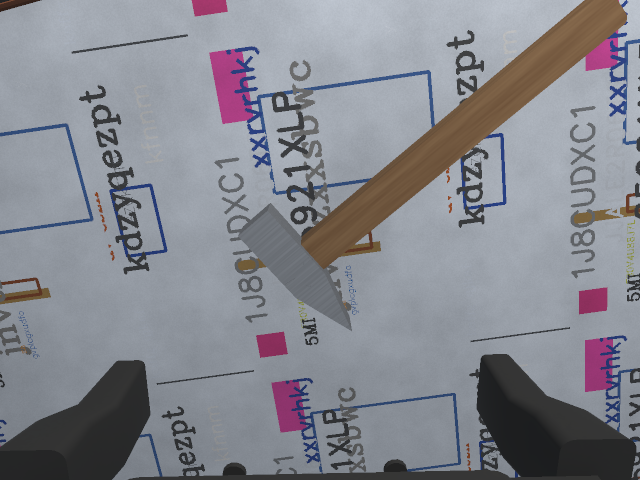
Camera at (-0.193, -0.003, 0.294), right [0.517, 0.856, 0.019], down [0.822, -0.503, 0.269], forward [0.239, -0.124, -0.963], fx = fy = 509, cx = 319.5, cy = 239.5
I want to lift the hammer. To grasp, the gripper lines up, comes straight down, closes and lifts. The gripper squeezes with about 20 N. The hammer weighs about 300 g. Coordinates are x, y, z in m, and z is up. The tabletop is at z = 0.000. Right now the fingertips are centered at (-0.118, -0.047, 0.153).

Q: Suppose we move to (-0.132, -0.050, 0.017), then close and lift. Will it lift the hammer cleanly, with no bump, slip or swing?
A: Yes.
